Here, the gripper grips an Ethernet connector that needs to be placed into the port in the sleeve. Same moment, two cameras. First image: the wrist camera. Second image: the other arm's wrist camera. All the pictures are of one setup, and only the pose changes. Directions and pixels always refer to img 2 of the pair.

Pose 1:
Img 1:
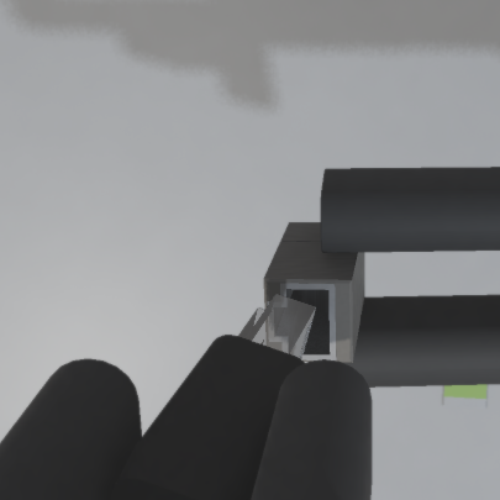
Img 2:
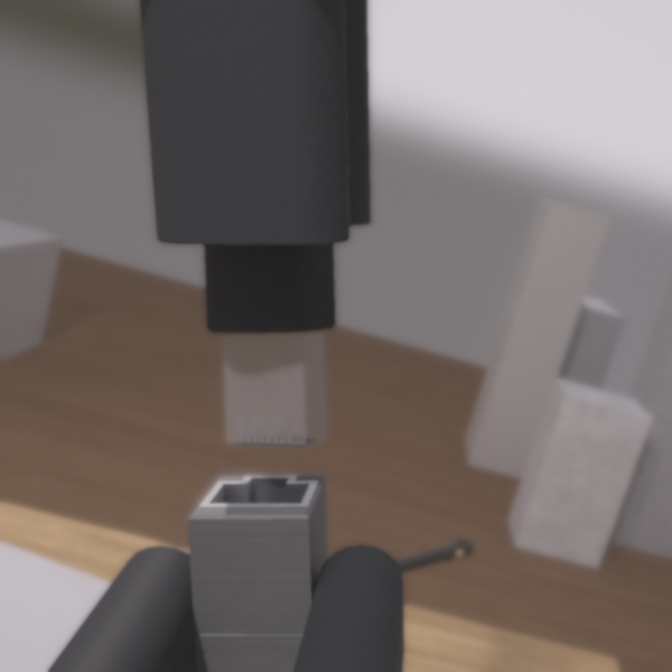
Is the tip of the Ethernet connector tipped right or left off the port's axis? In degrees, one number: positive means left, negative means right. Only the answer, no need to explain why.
1
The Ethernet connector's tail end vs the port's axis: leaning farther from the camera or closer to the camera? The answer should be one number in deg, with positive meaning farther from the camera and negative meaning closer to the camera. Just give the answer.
8
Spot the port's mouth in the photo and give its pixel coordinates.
[261, 493]
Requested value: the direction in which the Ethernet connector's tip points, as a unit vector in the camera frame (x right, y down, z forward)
[0.02, 1.00, 0.05]

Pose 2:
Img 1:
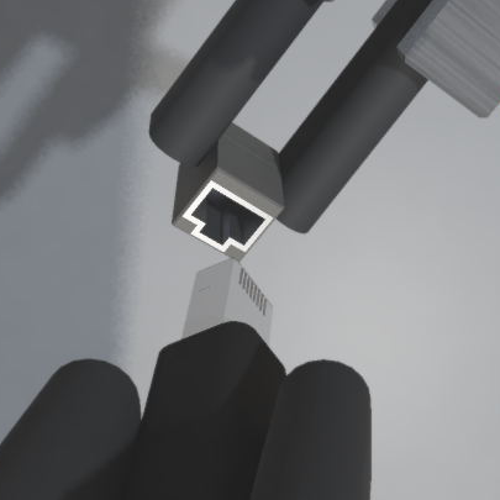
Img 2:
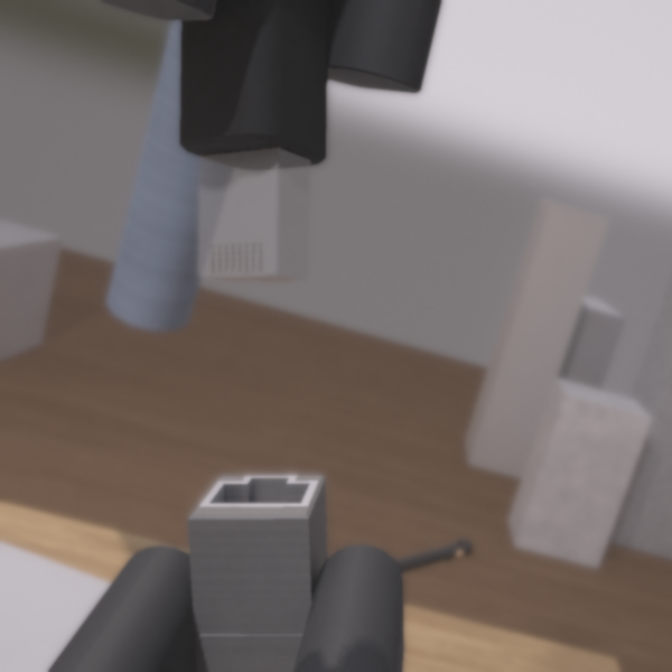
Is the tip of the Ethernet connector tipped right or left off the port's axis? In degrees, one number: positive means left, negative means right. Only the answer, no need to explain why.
3
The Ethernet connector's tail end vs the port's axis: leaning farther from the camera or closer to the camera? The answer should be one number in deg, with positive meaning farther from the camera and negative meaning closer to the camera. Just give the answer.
10
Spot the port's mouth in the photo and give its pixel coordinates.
[261, 493]
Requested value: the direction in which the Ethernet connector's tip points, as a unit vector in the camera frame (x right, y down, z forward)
[-0.01, 1.00, 0.00]

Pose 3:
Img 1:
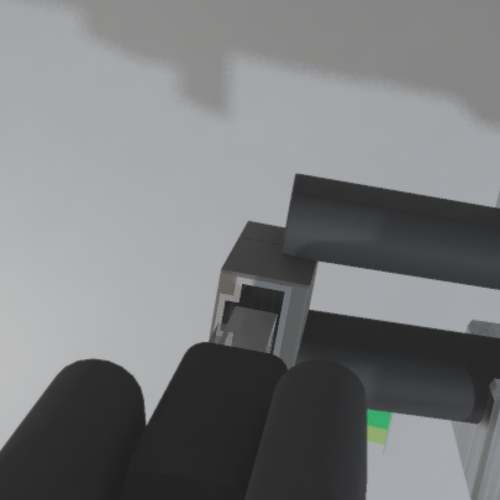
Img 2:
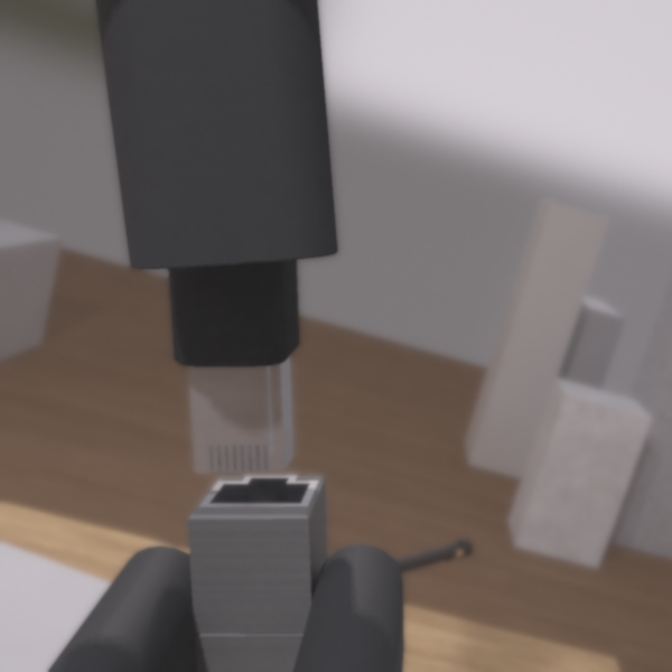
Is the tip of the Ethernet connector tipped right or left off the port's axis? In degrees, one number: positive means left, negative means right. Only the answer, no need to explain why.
0
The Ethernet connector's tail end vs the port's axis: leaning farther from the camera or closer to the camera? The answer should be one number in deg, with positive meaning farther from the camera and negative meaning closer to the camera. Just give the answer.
0
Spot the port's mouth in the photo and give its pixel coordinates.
[261, 493]
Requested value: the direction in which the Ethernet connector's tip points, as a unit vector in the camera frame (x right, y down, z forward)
[0.00, 0.98, 0.18]

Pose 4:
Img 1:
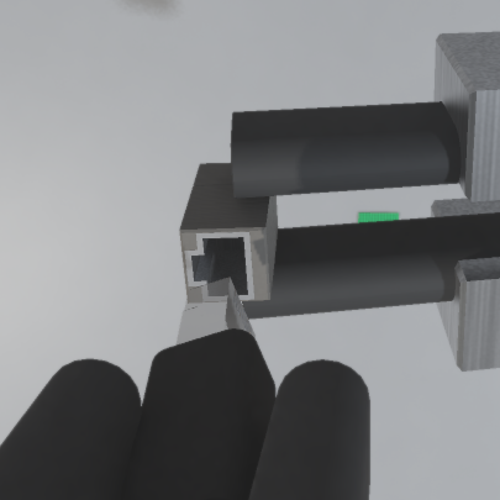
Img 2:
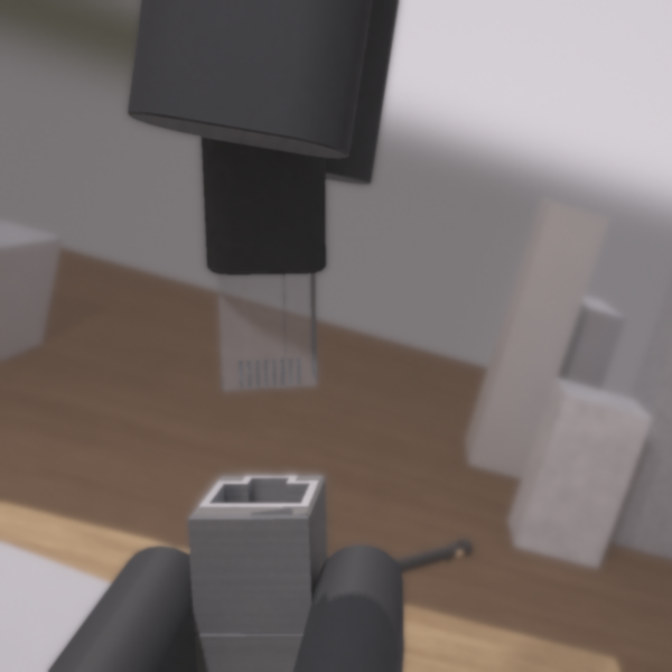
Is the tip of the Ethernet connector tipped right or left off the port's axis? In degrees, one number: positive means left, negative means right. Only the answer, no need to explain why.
1
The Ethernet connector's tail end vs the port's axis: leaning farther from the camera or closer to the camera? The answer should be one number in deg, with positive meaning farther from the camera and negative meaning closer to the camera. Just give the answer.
-3
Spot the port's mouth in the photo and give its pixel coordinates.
[261, 493]
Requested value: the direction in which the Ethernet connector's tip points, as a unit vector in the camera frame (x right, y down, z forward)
[-0.03, 0.97, 0.22]

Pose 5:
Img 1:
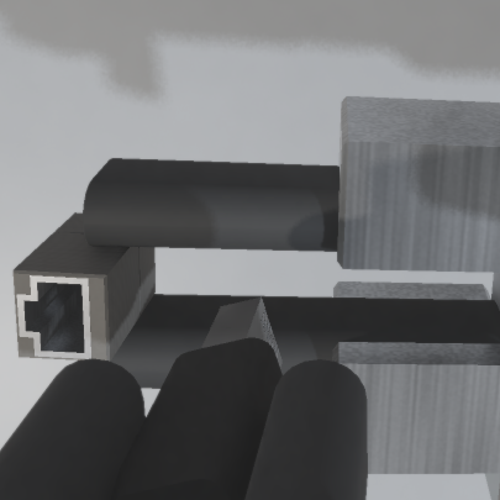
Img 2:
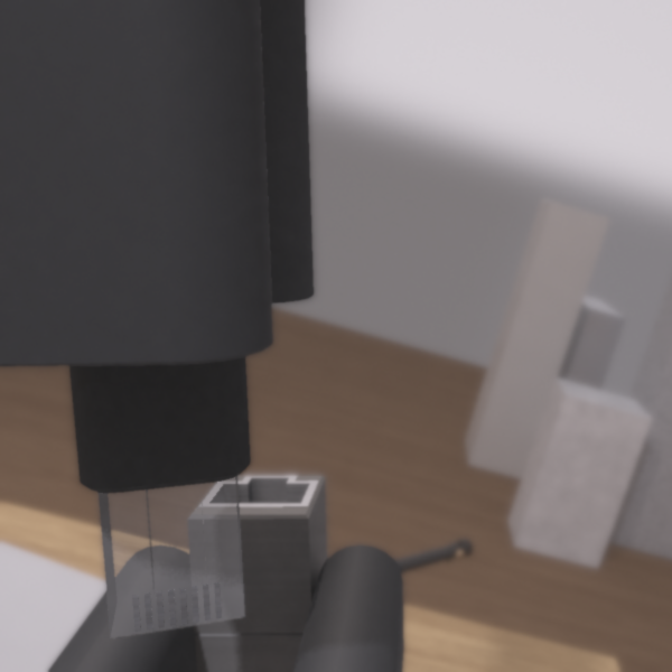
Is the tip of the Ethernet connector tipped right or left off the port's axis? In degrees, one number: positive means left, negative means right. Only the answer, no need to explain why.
0
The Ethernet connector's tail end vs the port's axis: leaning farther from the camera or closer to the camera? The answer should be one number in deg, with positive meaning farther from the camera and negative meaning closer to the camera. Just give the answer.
0
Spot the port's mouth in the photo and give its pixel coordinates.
[261, 493]
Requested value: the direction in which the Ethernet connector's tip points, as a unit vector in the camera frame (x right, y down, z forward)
[0.00, 0.98, 0.18]

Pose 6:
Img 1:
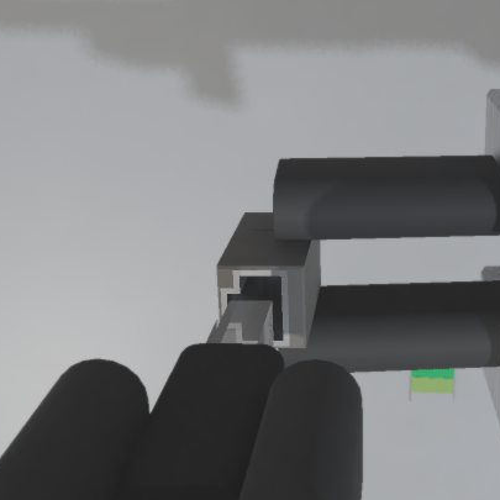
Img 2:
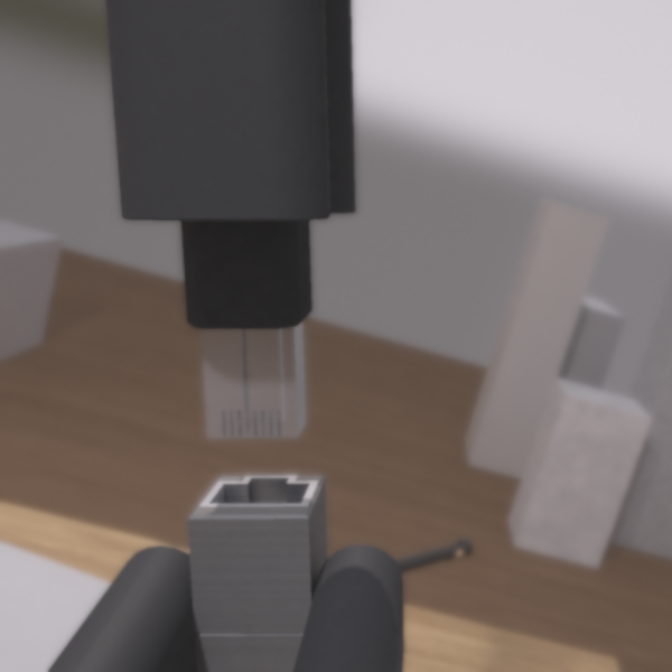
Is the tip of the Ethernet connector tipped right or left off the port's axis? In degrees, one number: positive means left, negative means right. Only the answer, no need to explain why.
0
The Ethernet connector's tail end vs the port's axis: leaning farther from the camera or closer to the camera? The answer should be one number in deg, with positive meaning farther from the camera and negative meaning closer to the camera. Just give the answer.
0
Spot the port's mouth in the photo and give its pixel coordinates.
[261, 493]
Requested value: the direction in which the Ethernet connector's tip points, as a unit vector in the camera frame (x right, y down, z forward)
[0.00, 0.98, 0.18]
